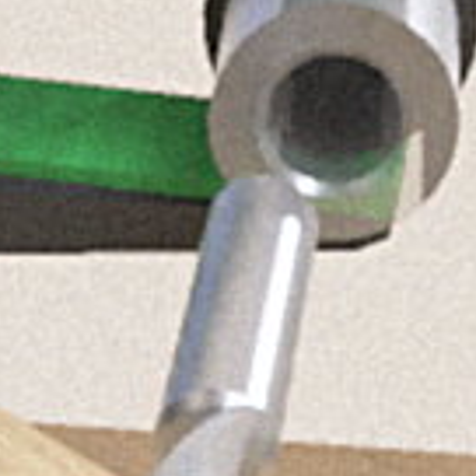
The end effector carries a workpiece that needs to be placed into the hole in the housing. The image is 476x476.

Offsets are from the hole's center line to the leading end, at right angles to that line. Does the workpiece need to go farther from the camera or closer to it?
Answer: Closer to the camera, by 3 mm.
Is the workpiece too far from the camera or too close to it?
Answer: Too far from the camera, by 3 mm.
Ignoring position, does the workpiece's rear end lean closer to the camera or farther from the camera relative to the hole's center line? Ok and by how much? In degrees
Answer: farther, 1°
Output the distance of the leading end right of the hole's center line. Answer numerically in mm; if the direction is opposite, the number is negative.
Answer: -3
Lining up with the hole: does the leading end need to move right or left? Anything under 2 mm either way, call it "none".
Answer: right
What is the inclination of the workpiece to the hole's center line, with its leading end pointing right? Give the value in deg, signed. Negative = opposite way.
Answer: 2
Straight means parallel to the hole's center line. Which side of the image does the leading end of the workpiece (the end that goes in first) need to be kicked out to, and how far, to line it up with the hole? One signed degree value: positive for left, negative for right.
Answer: 2°
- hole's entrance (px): (333, 123)
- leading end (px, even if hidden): (264, 222)
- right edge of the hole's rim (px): (402, 129)
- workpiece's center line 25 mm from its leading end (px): (217, 435)
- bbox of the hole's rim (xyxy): [265, 57, 402, 187]
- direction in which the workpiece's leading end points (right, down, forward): [0.13, -0.49, 0.86]
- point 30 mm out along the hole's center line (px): (317, 348)
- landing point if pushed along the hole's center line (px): (270, 165)
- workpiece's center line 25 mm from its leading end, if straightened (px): (239, 427)
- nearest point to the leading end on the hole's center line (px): (330, 178)
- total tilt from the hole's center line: 2°
